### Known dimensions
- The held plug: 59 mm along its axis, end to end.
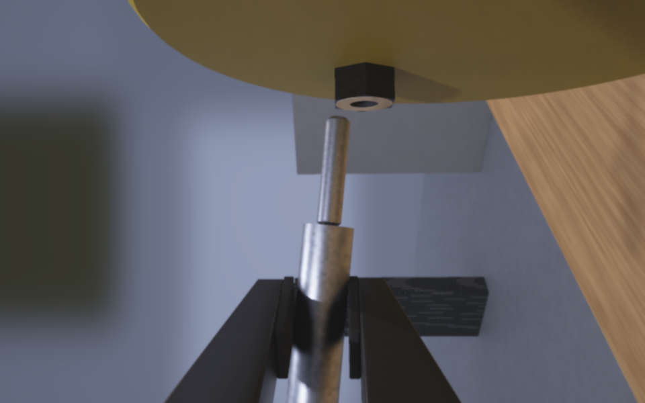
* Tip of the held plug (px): (338, 118)
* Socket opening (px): (364, 104)
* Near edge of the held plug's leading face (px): (338, 115)
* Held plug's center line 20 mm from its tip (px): (327, 238)
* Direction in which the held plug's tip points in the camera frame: [0.09, -0.99, 0.09]
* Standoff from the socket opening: 2 mm
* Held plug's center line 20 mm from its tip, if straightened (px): (339, 239)
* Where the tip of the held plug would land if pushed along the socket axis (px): (338, 104)
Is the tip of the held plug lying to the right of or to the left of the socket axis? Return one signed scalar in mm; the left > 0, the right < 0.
4
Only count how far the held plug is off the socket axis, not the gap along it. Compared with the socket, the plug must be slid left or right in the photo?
Right
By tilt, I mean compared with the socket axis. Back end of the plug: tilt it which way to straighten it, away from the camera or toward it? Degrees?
Away from the camera, 2°
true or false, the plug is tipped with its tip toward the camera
false
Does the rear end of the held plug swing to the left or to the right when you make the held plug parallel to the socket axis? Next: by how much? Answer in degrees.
6 degrees right
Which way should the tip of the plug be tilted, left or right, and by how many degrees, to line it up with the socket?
Left, 6 degrees
